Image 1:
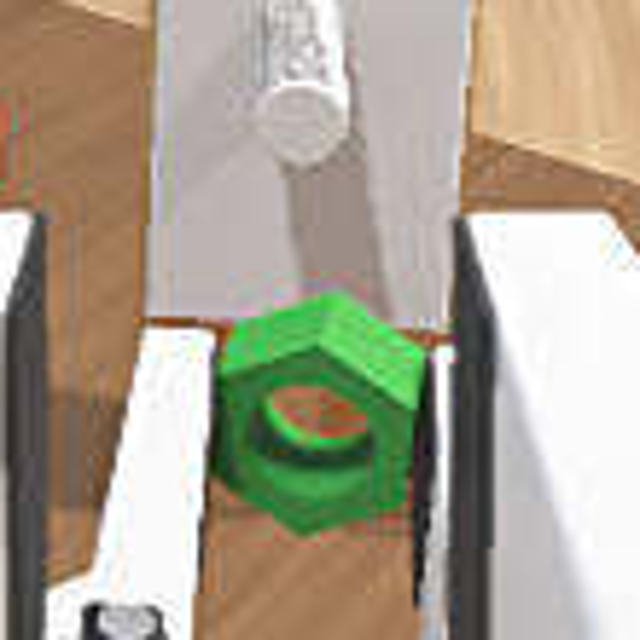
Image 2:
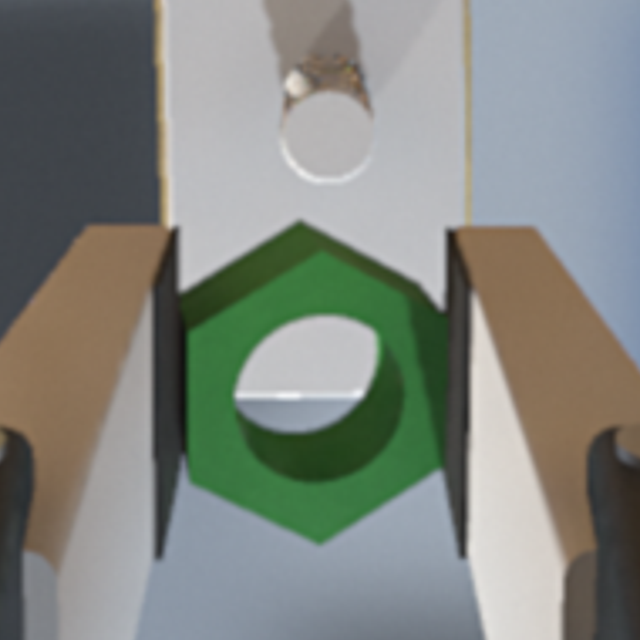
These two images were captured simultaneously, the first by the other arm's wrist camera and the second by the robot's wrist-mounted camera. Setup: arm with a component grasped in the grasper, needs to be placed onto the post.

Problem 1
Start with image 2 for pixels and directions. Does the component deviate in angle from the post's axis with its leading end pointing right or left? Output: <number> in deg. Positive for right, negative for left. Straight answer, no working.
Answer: -10

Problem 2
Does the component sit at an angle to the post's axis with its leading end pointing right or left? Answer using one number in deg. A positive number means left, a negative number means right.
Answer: 10

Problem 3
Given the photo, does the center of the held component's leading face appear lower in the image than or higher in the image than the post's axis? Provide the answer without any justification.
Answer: lower

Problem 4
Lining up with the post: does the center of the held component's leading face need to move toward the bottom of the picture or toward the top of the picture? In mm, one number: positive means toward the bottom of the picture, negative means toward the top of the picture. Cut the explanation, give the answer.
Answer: -4.2

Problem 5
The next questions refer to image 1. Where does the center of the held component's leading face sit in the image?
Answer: [327, 384]

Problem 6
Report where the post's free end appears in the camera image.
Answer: [300, 124]

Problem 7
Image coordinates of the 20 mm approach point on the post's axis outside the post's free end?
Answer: [299, 203]

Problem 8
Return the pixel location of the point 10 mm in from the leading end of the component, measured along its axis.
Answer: [310, 441]

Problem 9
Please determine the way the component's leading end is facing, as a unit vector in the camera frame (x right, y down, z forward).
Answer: [0.17, -0.36, 0.92]

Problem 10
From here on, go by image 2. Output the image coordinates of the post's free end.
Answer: [328, 136]

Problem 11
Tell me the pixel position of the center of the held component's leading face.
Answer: [299, 355]

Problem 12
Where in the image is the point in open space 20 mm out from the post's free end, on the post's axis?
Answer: [330, 174]

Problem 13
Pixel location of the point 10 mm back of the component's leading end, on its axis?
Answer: [320, 399]

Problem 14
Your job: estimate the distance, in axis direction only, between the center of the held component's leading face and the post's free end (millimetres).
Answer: 64.6 mm

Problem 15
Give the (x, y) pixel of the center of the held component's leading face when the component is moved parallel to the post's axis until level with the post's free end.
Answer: [304, 170]

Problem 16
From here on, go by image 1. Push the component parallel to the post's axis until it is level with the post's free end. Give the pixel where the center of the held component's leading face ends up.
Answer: [326, 95]
